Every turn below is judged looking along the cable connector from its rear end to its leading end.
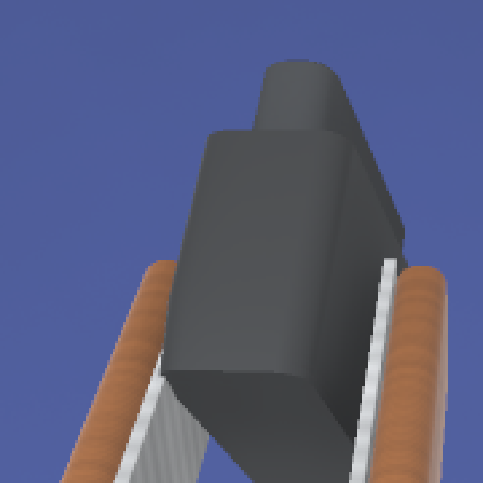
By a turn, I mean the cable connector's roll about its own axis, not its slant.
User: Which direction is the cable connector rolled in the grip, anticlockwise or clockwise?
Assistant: Anticlockwise

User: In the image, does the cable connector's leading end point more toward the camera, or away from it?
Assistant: Away
